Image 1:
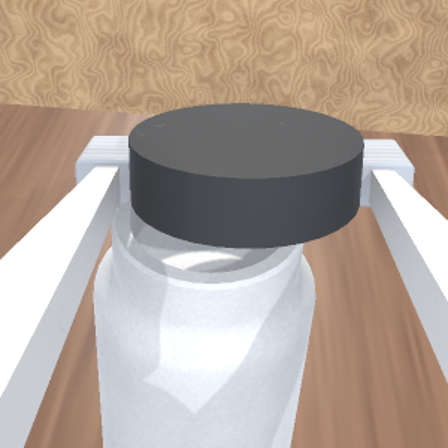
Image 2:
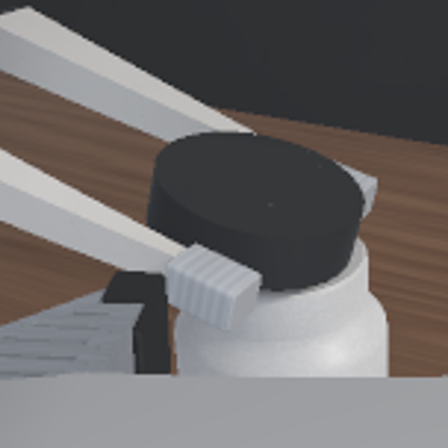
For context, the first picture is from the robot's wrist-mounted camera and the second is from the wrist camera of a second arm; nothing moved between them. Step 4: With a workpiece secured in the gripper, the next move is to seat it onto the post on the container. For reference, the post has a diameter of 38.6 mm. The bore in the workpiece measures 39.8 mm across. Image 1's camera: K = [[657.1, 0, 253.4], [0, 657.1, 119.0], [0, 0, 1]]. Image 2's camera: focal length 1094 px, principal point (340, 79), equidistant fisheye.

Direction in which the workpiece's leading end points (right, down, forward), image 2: [-0.22, 0.91, 0.36]
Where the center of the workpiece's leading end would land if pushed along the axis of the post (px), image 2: (251, 264)
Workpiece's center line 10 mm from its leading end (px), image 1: (246, 145)
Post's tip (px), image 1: (209, 216)
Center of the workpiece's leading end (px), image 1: (245, 195)
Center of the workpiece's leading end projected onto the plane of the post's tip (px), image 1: (242, 226)
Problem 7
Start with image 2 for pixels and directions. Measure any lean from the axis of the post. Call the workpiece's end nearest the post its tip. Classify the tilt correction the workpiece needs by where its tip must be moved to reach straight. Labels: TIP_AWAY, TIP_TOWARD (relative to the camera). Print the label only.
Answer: TIP_TOWARD
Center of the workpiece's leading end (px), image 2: (249, 232)
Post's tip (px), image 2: (277, 253)
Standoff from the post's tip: 7.6 mm
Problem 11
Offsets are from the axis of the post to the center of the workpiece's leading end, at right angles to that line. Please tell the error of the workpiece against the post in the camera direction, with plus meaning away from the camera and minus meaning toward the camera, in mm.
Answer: -4.4 mm
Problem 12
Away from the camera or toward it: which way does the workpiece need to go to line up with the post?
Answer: away
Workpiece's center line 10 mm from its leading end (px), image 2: (258, 190)
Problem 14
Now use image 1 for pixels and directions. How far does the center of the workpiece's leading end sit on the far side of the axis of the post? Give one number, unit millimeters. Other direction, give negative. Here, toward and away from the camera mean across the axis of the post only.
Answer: -2.4
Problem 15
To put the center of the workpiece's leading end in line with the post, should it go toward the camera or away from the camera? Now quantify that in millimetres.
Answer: Away, 2.4 mm
